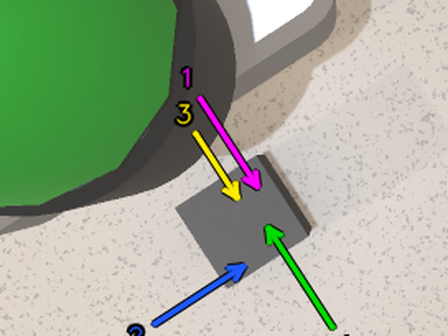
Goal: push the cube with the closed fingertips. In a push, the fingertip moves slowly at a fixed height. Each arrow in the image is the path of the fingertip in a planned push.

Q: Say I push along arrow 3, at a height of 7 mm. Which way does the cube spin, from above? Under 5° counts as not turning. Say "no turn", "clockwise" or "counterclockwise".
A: no turn

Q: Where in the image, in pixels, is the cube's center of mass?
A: (246, 218)

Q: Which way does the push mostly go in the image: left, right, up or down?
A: down
